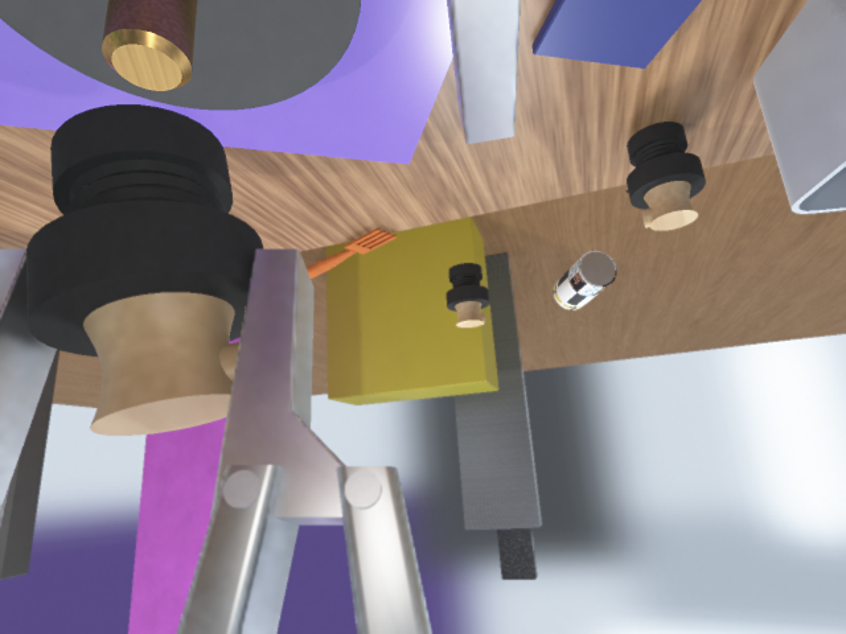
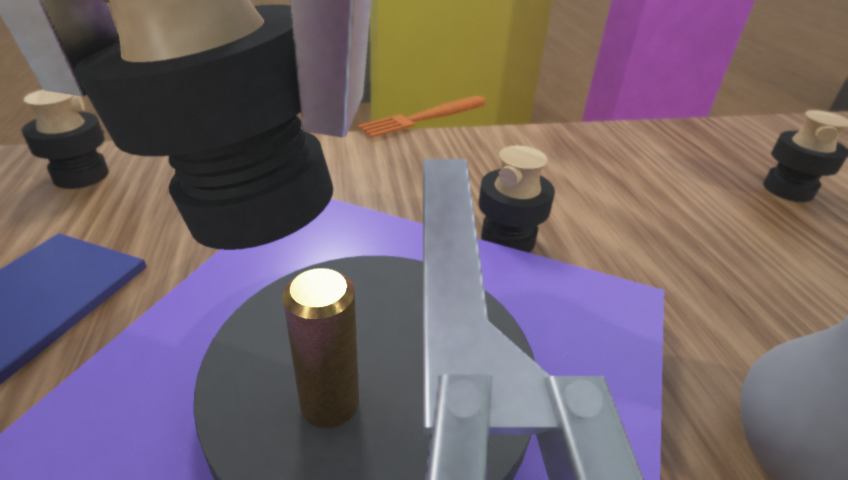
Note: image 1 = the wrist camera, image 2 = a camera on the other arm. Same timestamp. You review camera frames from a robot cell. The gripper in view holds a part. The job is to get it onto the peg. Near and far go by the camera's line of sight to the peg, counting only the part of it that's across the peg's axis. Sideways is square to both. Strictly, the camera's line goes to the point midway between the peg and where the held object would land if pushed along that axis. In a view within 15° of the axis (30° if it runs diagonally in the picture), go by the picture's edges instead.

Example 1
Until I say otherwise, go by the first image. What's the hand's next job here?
Swing the part's tail end 9° left and 7° away from the camera, pivoting on its leading end. Shift the part 1.3 mm left and 10.9 mm away from the camera. Then push it straight on.

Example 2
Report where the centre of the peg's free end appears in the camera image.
(147, 69)

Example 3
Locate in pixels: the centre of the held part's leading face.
(145, 159)

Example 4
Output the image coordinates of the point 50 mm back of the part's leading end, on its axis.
(174, 415)

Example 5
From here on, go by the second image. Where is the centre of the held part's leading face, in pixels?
(263, 205)

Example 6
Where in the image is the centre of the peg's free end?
(318, 287)

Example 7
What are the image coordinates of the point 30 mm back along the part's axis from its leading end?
(203, 58)

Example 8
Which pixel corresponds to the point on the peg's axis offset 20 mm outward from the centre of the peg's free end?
(312, 222)

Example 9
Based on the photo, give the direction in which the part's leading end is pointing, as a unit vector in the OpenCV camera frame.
[0.15, 0.80, 0.58]

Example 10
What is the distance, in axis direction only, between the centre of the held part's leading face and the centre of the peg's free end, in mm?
29.5 mm

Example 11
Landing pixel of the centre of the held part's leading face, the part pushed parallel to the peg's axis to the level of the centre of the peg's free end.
(280, 308)

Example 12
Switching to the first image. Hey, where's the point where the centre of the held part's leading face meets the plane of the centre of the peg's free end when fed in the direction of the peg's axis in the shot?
(158, 35)

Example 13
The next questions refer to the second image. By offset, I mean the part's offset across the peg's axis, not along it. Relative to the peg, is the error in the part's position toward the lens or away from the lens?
Toward the lens

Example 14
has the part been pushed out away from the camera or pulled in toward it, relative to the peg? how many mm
pulled in toward the camera, 5.5 mm
